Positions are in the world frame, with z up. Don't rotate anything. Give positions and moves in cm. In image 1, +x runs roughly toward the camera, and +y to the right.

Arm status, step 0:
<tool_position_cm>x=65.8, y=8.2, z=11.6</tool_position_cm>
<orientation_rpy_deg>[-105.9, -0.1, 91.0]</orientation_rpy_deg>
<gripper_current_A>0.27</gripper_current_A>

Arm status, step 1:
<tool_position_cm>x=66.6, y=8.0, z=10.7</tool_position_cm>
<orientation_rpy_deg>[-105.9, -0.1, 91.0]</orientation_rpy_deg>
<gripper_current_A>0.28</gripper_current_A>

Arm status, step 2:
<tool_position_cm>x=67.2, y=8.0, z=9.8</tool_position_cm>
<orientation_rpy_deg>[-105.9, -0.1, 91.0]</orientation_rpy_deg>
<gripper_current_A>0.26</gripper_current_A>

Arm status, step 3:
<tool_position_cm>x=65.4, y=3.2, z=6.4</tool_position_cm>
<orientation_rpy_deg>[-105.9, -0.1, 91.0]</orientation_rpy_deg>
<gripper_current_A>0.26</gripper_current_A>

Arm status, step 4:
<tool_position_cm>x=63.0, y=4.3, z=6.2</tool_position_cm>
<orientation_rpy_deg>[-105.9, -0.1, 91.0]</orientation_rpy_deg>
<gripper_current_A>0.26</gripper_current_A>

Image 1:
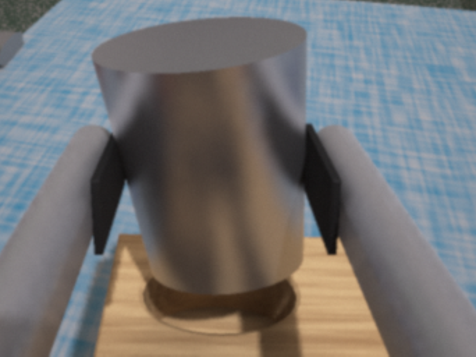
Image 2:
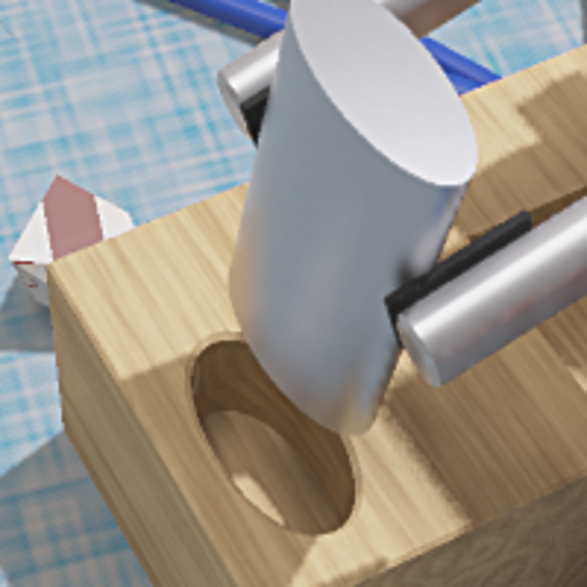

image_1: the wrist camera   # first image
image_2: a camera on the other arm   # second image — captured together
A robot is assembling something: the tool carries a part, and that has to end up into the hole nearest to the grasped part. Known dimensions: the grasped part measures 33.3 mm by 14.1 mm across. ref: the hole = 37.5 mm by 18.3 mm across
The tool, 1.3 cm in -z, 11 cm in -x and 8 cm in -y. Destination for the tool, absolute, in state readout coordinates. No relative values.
x=52.0, y=-3.7, z=4.9
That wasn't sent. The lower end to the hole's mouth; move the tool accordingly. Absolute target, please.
x=62.5, y=4.2, z=4.4
